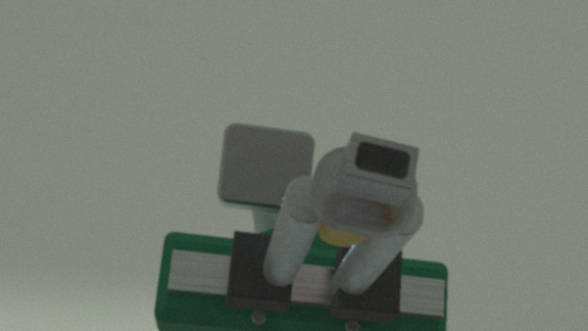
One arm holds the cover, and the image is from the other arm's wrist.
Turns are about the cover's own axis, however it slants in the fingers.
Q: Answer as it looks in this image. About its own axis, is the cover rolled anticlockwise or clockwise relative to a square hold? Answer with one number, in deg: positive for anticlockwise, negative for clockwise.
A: -6.5
